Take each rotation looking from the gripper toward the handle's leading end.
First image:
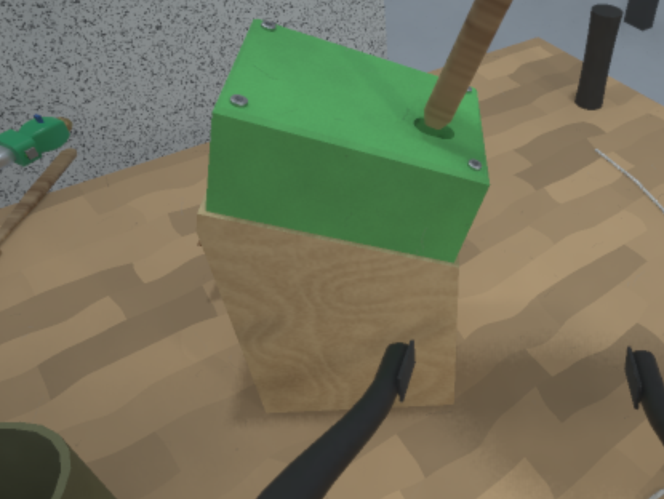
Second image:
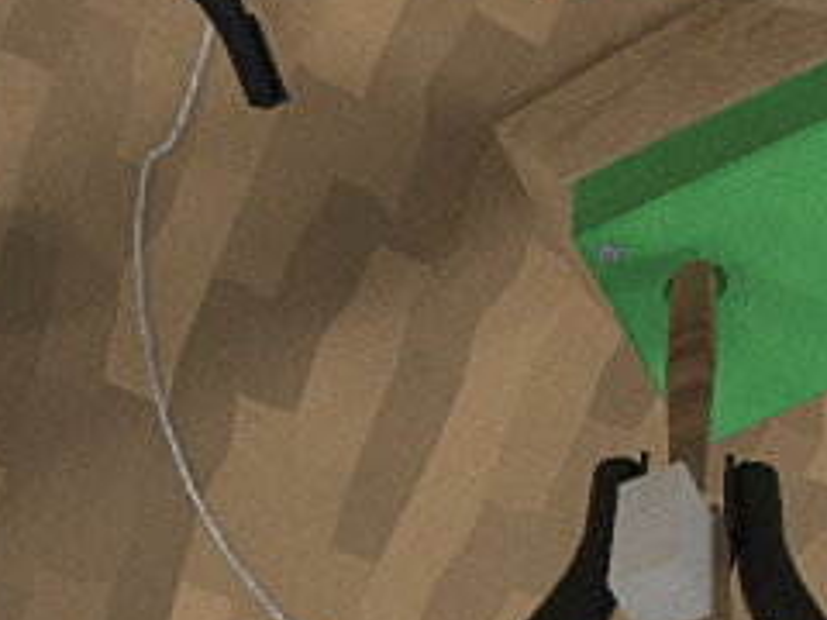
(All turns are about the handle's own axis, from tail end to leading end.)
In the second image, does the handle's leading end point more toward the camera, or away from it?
away

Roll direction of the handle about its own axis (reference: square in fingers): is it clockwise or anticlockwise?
anticlockwise
